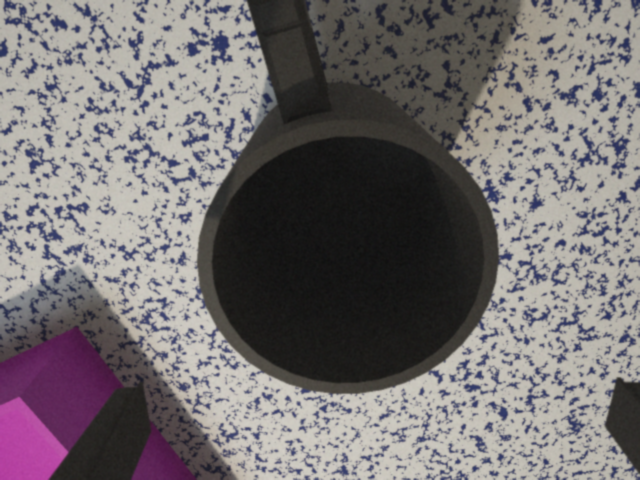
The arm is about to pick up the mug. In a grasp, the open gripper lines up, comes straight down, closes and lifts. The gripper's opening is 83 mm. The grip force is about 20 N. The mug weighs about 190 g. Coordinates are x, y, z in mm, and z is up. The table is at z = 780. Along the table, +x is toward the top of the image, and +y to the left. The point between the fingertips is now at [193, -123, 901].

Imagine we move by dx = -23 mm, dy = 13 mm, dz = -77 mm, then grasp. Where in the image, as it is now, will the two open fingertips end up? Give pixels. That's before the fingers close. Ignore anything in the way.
[188, 306] and [437, 303]

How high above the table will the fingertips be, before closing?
44 mm

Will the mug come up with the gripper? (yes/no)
no
